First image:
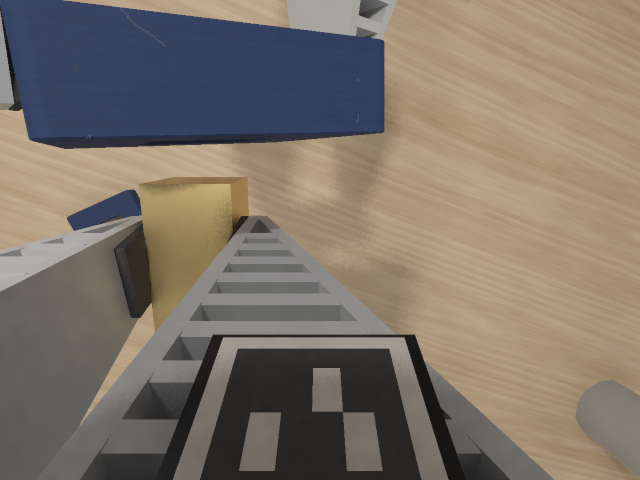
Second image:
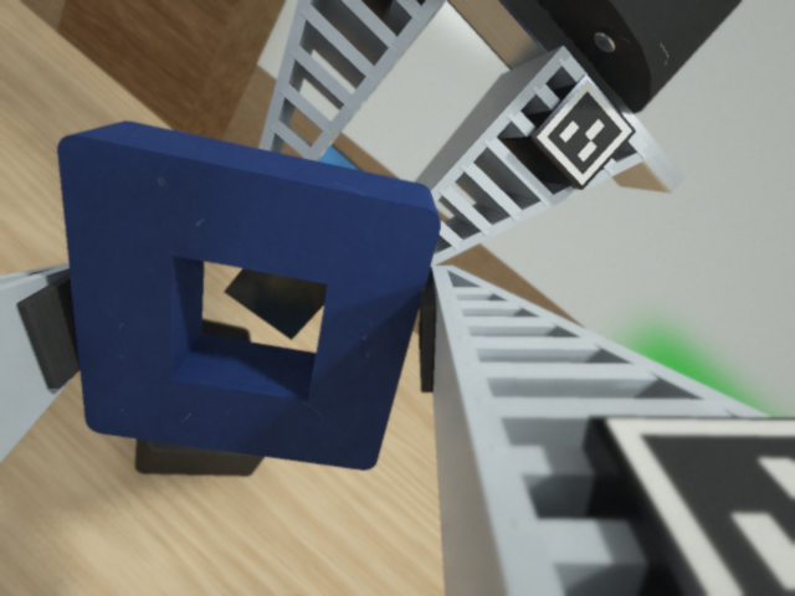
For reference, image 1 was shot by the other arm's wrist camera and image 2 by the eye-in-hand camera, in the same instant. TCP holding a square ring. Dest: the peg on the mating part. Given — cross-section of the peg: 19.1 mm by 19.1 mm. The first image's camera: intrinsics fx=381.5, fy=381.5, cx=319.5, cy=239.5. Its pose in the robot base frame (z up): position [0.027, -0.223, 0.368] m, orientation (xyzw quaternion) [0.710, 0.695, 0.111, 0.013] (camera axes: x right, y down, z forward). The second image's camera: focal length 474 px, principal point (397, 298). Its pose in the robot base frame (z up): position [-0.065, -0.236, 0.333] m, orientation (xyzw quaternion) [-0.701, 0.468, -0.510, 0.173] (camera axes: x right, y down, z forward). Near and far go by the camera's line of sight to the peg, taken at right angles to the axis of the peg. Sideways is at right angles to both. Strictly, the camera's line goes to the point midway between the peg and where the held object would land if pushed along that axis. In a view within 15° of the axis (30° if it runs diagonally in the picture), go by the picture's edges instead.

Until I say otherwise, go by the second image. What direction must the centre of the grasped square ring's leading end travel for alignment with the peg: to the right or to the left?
Right
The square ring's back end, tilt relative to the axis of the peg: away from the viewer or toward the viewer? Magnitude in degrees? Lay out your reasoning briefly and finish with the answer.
If it were straight, the square ring would be seen about 29° from end-on
It's seen about 30° from end-on
Its back end leans 30 - 29 = 1° away from the viewer, so its leading end points toward the viewer
Answer: Away, 1°
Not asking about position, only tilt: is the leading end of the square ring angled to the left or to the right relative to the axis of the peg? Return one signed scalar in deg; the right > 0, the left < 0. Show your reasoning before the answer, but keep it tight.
Leading end at (266, 292)
10 mm back along its center line: (254, 316)
If it were straight, that would be at (252, 315)
The difference has a component of 2.2 px to the right
At about 5.49 px/mm, that's 2.2 / 5.49 = 0.4 mm
Its back end leans asin(0.4 / 10) = 2° that way, so its leading end points to the left
Answer: -2
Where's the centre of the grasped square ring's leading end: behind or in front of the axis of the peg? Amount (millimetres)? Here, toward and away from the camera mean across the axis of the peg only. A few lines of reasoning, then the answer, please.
The second image: leading end at (266, 292), peg at (282, 289)
The first image: leading end at (205, 141), peg at (198, 180)
Let g be the gap along the axis, d the offset away from the second image's camera, and s the offset to the right in the second image
s ≈ -2.5 mm
In the second image it looks 2.2 mm out along the axis: 0.47 g + 0.88 d + 0.02 s = 2.2
In the first image it looks 8.4 mm out along the axis: 1.0 g + 0.08 d + 0.01 s = 8.4
Solving: g = 8.6 mm, d = -2.0 mm
Answer: In front, 2.0 mm
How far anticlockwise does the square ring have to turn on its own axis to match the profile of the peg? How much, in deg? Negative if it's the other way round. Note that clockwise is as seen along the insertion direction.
-29
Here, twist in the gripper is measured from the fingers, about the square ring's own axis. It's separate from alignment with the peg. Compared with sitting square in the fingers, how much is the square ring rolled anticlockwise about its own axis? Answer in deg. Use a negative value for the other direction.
-12
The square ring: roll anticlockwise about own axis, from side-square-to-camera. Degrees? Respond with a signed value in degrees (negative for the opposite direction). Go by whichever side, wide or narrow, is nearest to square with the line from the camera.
17
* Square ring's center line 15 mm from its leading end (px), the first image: (198, 69)
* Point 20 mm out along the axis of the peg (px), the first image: (191, 88)
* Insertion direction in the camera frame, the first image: [0.00, 0.97, 0.24]
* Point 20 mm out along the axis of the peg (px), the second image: (258, 333)
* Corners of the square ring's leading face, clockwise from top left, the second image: (113, 117), (435, 186), (376, 419), (126, 380)
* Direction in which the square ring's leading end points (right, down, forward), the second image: [-0.02, -0.46, 0.89]
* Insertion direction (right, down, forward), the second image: [0.01, -0.43, 0.90]
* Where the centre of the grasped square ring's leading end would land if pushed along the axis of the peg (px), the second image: (276, 276)
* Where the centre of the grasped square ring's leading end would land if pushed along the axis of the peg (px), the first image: (208, 180)
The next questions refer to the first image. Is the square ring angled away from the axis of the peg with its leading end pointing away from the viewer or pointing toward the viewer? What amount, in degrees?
Toward, 1°
